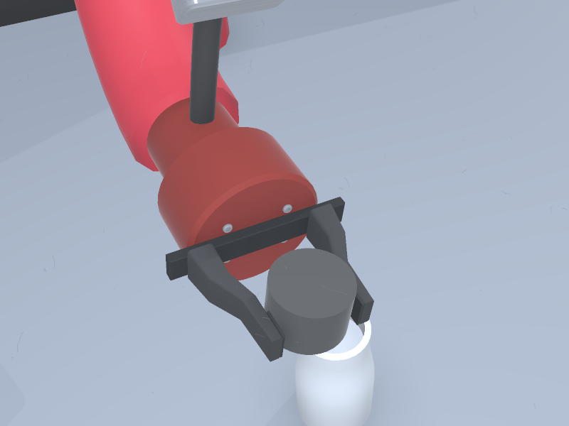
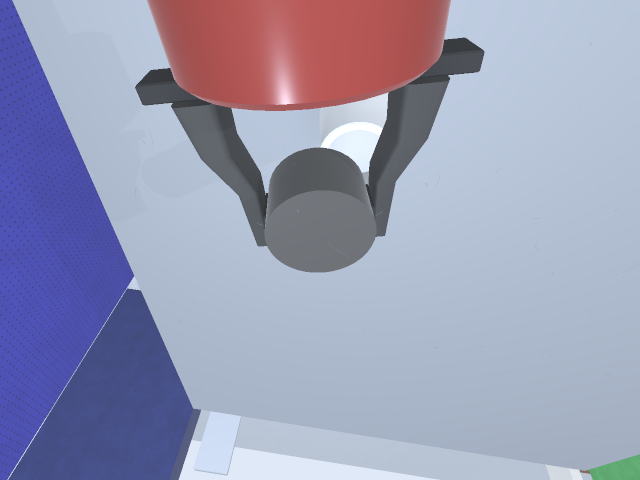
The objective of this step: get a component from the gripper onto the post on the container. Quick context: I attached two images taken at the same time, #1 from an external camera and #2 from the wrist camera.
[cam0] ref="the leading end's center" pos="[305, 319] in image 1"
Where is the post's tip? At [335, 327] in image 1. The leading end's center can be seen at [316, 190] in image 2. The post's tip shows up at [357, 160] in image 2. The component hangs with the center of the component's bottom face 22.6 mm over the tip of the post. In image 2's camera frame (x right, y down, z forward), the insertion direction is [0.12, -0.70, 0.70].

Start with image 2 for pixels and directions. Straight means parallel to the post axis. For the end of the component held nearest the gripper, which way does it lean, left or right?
right
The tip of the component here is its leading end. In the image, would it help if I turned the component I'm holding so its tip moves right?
Yes
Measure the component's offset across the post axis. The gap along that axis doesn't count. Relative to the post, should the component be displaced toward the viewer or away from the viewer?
Toward the viewer
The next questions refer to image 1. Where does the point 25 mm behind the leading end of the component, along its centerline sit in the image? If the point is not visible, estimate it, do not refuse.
[311, 286]
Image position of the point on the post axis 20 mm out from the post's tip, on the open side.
[335, 306]
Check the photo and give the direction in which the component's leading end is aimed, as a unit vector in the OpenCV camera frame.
[-0.08, 0.70, 0.71]
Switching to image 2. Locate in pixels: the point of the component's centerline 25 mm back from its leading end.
[320, 229]
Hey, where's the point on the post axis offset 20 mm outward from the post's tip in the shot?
[357, 185]
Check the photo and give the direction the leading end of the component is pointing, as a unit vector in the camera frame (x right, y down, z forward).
[-0.03, -0.69, 0.72]
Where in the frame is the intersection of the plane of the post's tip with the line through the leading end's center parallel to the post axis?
[321, 162]
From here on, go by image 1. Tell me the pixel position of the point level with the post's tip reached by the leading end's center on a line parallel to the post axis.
[306, 343]
